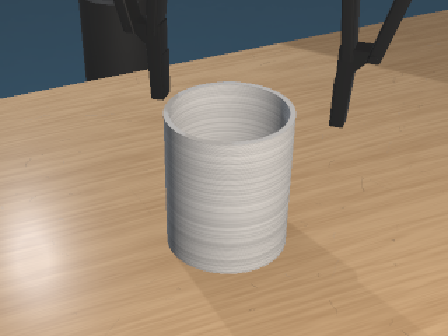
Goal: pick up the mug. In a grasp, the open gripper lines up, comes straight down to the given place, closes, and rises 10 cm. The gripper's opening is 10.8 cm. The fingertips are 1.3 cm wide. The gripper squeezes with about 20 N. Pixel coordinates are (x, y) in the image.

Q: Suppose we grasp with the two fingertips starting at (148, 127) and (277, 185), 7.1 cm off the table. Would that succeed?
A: Yes
